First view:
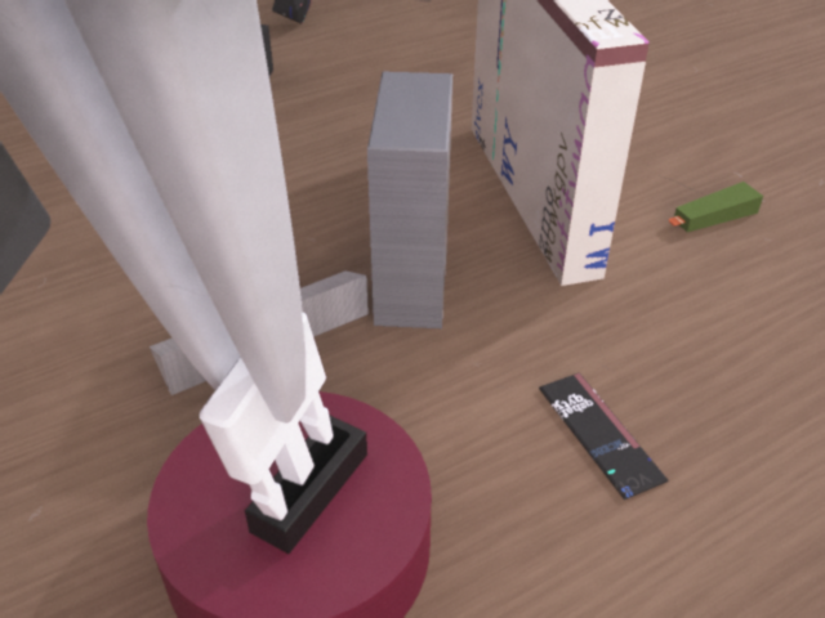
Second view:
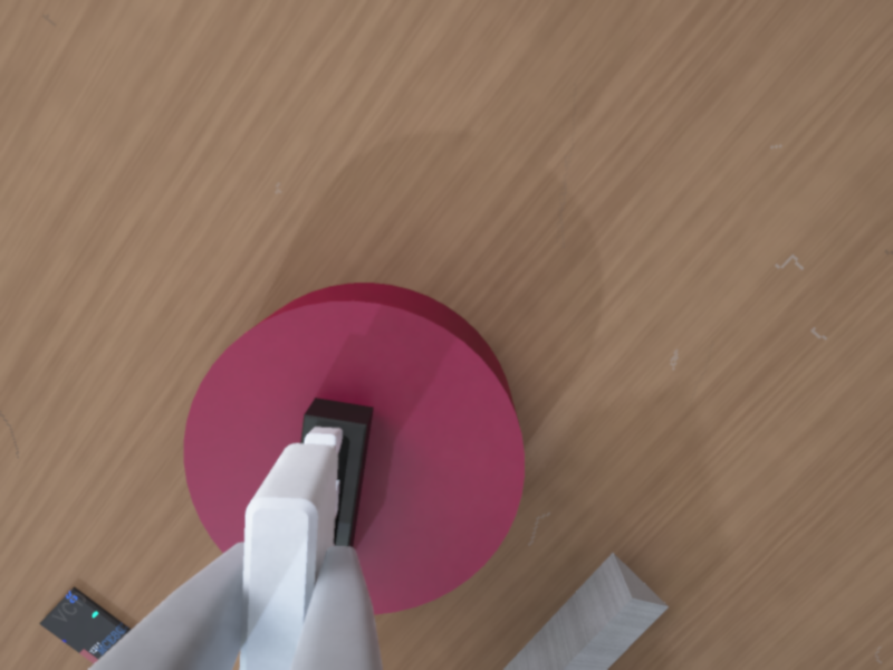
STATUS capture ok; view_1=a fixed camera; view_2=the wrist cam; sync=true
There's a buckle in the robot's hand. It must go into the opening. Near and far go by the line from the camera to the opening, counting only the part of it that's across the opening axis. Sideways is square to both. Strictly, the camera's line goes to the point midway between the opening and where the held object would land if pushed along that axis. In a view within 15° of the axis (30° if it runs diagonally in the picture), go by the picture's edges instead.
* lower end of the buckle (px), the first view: (298, 473)
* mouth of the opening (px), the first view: (307, 468)
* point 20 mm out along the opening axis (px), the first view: (301, 417)
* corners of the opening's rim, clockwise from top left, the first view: (330, 423), (352, 433), (282, 518), (260, 506)
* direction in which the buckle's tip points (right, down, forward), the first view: [0.12, 0.67, 0.73]
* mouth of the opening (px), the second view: (324, 503)
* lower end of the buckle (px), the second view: (324, 493)
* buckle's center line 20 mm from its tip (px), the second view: (307, 539)
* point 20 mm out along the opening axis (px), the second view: (298, 564)
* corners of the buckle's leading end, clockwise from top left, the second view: (313, 426), (342, 428), (335, 557), (306, 556)
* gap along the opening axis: 0.21 cm
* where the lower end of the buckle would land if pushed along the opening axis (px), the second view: (326, 488)
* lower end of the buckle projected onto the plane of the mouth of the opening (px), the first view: (299, 478)

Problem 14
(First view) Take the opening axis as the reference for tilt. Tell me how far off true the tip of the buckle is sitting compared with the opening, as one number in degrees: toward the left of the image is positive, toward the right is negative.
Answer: -8°

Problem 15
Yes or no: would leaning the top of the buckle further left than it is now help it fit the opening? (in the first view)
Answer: no

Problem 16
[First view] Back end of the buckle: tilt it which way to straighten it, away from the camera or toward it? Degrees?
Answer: Away from the camera, 4°

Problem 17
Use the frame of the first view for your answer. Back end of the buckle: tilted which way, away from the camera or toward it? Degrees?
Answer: Toward the camera, 4°

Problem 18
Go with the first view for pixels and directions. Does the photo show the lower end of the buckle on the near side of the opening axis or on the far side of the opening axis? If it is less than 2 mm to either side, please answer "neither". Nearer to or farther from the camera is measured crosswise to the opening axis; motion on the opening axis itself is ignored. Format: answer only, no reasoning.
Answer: near side

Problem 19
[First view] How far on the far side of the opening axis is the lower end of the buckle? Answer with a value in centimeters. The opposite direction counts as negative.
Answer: -0.25

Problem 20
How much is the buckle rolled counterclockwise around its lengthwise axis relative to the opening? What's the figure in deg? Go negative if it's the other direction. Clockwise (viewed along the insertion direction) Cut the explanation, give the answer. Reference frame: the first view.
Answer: 5

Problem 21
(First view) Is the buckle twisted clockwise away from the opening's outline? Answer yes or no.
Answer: No

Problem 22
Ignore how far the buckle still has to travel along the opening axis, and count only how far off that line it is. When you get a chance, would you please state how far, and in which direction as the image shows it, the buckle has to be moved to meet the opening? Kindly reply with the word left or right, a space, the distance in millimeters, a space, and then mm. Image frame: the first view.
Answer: right 2.3 mm

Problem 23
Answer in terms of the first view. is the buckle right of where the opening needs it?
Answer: no
